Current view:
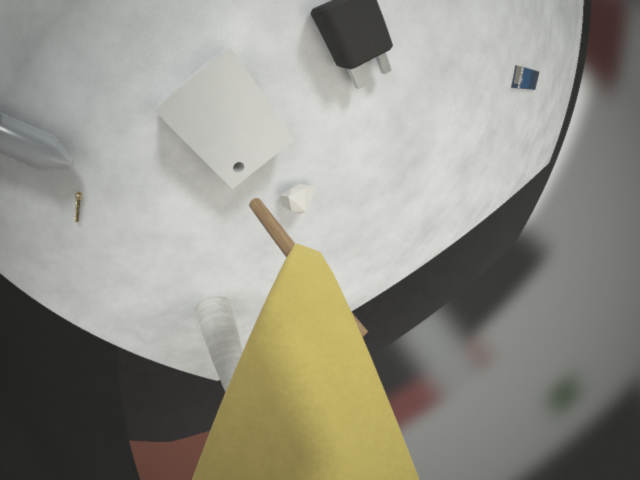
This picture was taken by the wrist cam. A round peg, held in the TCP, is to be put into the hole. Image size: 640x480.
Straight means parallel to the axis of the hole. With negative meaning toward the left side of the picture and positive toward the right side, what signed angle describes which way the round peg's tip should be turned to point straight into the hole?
+8°

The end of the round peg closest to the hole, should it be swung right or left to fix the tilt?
It should be swung right.

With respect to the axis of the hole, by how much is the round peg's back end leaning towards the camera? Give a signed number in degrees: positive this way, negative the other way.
-7

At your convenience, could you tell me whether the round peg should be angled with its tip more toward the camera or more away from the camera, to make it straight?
Away

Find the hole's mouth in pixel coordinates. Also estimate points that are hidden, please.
x=238, y=167

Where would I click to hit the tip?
x=255, y=203

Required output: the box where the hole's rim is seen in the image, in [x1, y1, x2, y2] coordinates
[233, 162, 244, 172]

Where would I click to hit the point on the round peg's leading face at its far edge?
x=257, y=207

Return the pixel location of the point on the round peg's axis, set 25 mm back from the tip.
x=284, y=242

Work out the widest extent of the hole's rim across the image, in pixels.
12 px

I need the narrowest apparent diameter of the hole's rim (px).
10 px

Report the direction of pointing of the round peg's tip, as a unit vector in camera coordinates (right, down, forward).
[-0.58, -0.65, 0.49]

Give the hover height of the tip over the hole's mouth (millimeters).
35.9 mm

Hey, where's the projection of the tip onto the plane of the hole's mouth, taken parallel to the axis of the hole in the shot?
x=238, y=167

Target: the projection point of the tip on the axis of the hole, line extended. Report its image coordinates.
x=255, y=203

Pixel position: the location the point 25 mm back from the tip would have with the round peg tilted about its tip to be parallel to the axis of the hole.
x=274, y=242

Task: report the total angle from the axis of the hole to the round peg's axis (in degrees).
11°
